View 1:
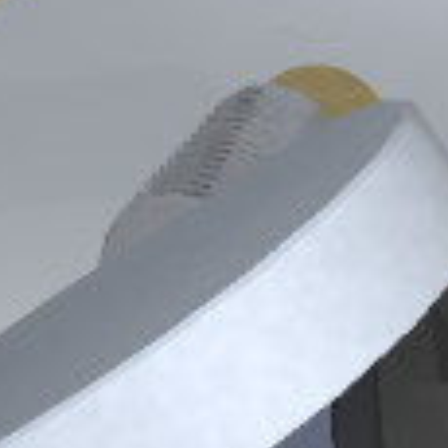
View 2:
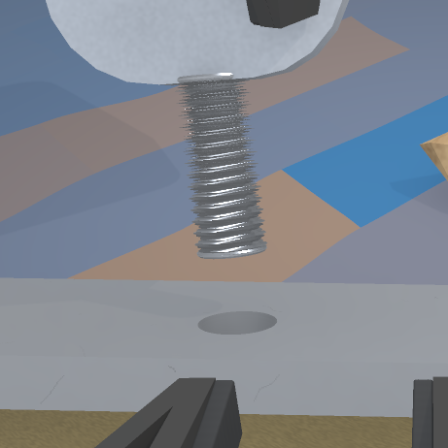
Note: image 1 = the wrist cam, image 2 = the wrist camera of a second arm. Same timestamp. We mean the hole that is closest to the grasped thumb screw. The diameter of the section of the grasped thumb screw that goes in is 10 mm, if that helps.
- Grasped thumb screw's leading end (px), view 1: (272, 149)
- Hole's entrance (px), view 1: (317, 135)
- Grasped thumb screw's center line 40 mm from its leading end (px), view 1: (90, 405)
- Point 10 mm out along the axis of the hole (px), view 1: (305, 177)
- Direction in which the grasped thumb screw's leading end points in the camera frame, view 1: [0.20, -0.25, 0.95]
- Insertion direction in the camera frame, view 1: [0.10, -0.25, 0.96]
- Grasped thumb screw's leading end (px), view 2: (232, 253)
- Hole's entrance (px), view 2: (237, 322)
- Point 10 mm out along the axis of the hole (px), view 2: (234, 252)
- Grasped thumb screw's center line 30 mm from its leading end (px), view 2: (205, 30)
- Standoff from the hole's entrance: 9.3 mm
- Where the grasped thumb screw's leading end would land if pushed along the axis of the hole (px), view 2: (235, 316)
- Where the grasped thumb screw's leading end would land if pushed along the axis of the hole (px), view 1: (286, 112)
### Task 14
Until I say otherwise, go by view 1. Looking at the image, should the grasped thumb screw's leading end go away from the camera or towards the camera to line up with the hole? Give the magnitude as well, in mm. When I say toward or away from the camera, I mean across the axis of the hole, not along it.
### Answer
Away, 0.9 mm
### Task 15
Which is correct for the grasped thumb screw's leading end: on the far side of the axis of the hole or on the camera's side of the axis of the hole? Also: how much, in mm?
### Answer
Camera's side, 0.9 mm
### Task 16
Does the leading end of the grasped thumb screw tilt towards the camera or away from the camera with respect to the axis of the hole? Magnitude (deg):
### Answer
Towards, 2.0°
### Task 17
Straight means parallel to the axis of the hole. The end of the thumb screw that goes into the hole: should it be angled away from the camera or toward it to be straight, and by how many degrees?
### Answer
Away from the camera, 2.0°
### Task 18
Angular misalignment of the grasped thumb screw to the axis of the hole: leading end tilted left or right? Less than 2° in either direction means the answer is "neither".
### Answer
Right
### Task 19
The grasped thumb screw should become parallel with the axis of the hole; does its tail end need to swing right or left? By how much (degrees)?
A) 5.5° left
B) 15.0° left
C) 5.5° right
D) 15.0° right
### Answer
C
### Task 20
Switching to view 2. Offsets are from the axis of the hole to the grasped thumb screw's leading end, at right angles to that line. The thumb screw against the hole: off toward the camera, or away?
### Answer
away
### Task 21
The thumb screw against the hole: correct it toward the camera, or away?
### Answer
toward the camera
